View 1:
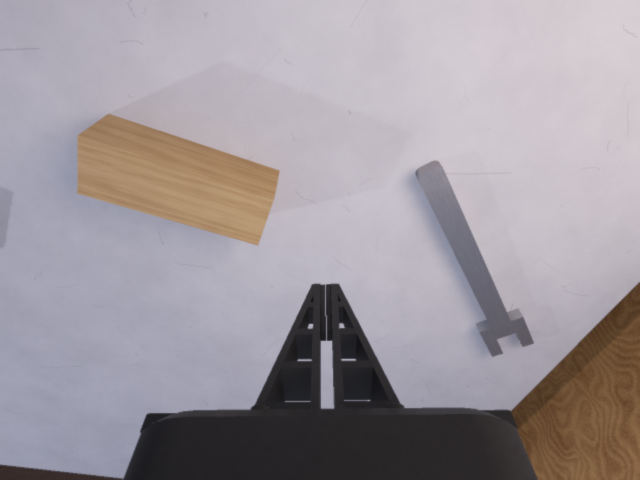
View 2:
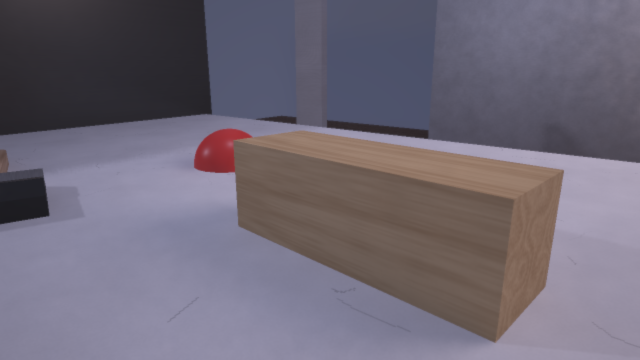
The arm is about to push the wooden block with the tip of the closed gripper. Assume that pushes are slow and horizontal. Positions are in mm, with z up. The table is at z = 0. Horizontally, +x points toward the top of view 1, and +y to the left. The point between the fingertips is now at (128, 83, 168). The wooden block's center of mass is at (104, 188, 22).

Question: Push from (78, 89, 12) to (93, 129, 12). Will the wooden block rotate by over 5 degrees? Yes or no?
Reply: No
